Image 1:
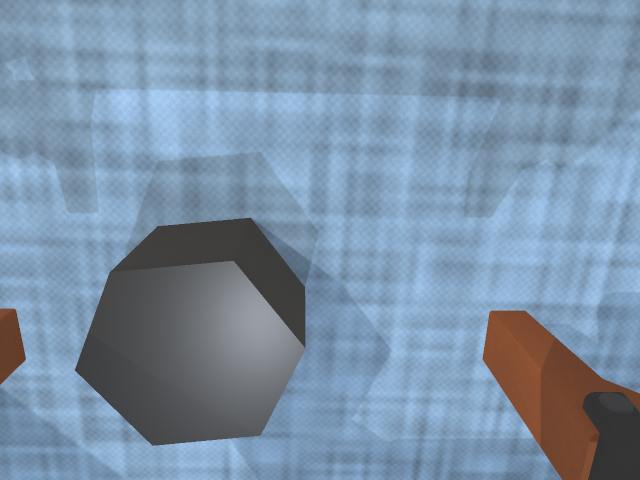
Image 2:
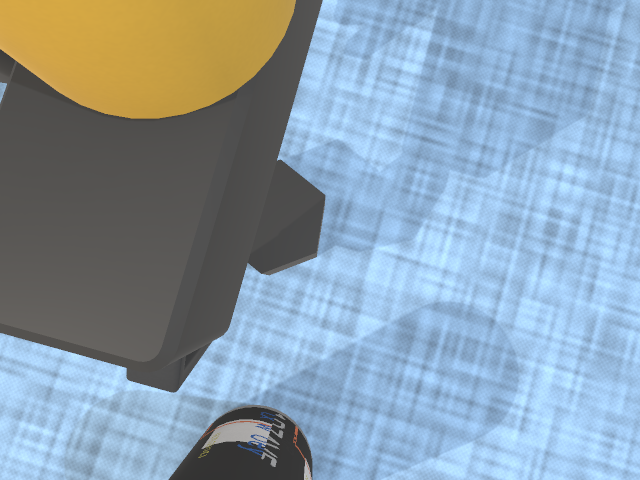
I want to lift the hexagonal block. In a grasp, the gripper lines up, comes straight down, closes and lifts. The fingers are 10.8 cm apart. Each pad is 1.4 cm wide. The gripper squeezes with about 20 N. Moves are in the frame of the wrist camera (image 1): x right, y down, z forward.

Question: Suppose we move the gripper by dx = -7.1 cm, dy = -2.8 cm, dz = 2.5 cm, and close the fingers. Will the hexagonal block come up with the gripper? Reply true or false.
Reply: false
